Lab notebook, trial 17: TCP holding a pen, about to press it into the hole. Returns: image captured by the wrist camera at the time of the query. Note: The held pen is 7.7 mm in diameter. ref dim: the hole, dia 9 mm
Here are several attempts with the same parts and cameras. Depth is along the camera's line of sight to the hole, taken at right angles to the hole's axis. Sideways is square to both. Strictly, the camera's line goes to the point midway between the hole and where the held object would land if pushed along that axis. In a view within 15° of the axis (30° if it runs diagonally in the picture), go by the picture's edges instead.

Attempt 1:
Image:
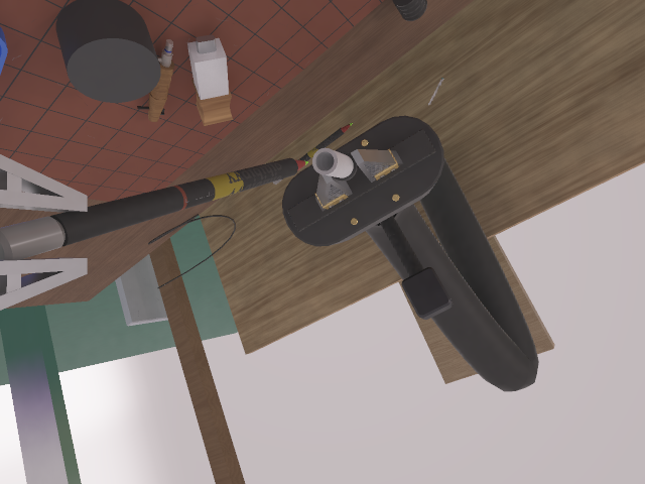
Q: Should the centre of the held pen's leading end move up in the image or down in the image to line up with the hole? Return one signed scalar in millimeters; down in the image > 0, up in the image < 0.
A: -2.3

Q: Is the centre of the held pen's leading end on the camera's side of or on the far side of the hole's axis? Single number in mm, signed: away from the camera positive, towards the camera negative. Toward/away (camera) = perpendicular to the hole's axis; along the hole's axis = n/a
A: 6.2

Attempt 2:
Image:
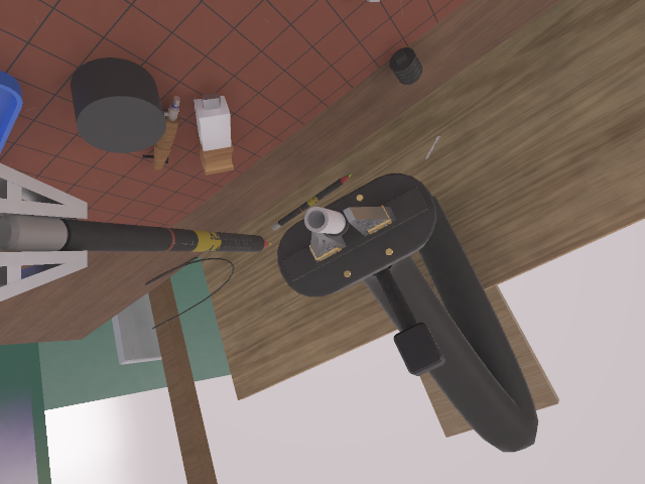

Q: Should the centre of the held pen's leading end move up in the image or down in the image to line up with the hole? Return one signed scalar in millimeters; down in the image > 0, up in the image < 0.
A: -13.9

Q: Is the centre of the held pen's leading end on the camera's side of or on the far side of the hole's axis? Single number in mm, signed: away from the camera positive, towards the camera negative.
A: 22.6

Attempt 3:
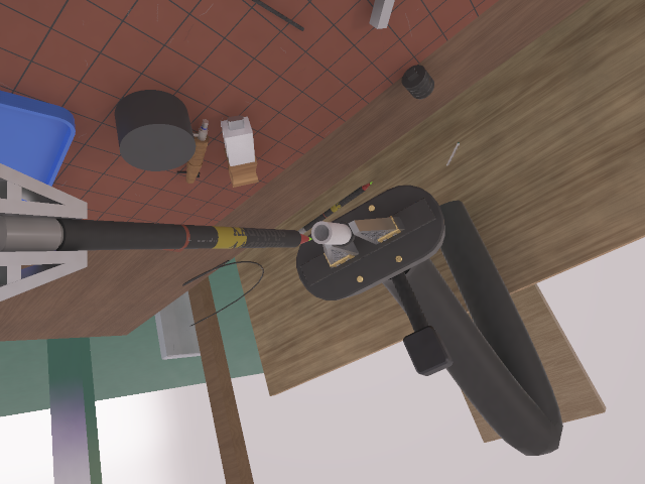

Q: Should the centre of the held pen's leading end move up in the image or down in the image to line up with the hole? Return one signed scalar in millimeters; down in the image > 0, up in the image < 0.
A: -3.4

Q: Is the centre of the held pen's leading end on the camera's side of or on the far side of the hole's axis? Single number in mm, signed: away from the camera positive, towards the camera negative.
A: -6.9

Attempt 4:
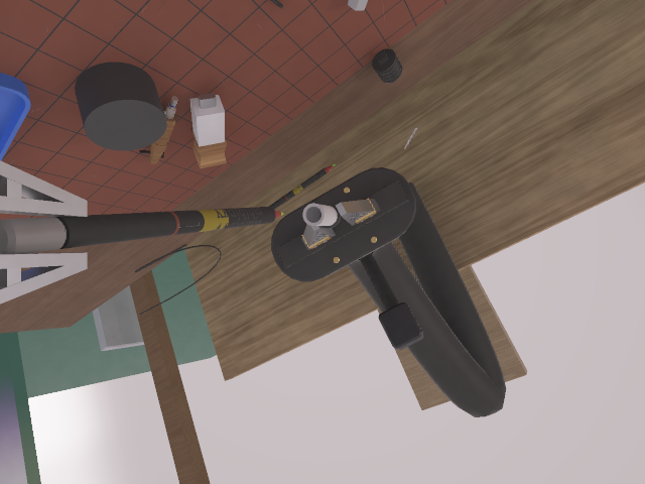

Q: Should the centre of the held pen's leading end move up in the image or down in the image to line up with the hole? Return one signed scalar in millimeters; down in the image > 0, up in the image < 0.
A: -0.8

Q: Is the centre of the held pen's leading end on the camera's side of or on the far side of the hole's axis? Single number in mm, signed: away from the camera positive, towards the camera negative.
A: 7.8

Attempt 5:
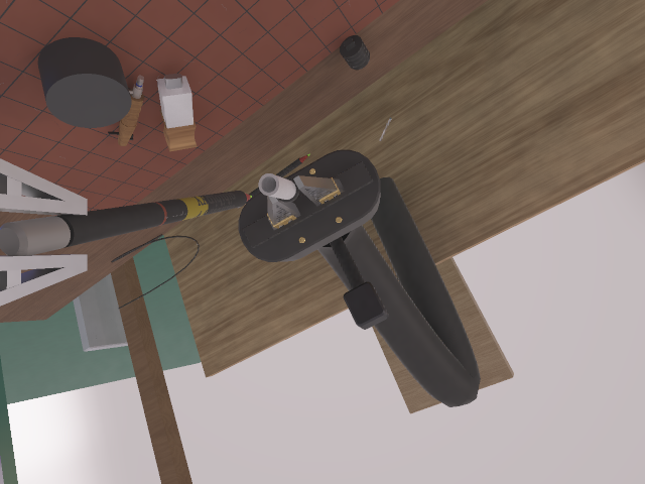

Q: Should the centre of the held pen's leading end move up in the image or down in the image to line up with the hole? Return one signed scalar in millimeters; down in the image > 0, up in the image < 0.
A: -8.3

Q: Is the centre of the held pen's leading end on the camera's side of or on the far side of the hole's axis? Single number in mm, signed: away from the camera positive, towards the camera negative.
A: -2.7

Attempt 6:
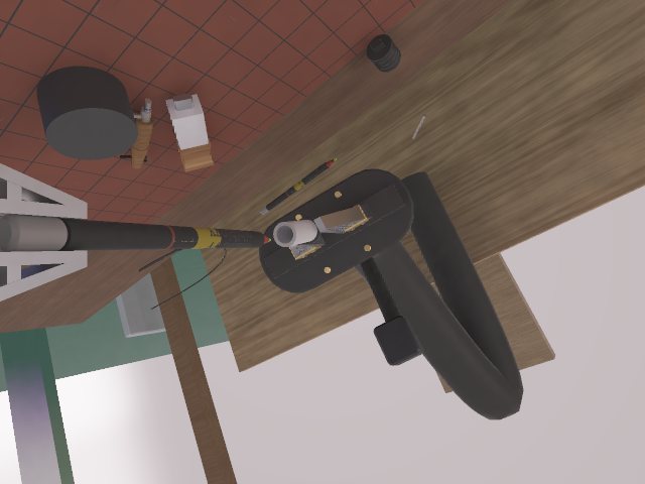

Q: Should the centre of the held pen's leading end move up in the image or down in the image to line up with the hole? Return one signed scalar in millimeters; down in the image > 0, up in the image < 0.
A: -1.4

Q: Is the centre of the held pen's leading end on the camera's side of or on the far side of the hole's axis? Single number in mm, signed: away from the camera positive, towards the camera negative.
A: 8.1

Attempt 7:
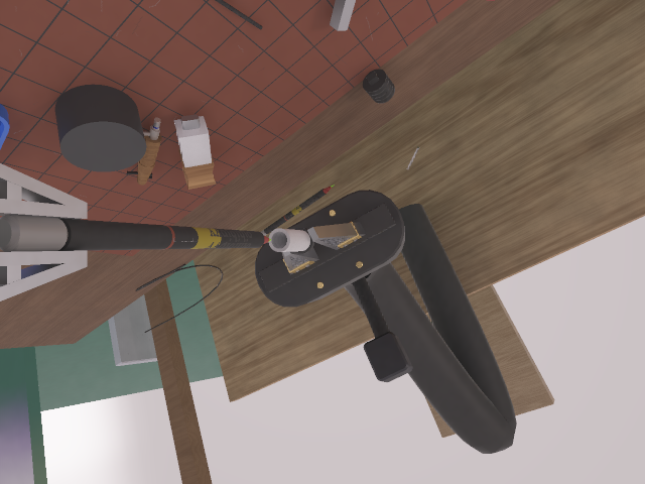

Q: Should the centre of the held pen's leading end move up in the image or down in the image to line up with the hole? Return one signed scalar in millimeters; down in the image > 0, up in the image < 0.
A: 0.0

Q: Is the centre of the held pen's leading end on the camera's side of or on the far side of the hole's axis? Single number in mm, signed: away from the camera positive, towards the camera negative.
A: 0.0

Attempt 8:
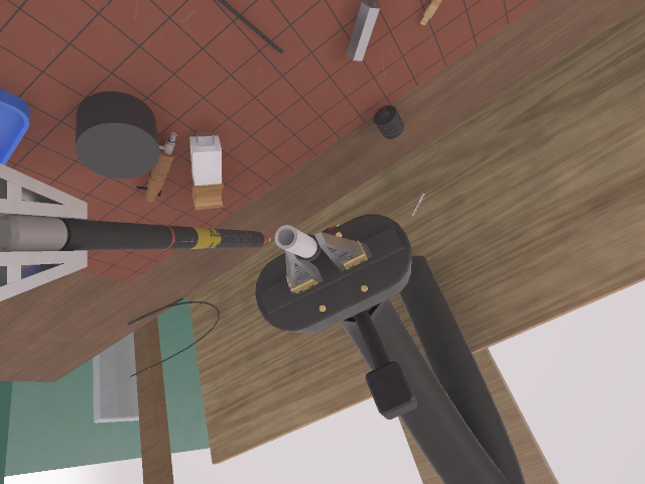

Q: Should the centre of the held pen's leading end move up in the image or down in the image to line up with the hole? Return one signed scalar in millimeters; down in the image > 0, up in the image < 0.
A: -4.6

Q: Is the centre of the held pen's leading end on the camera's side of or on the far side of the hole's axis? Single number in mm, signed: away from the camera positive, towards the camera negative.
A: 4.5
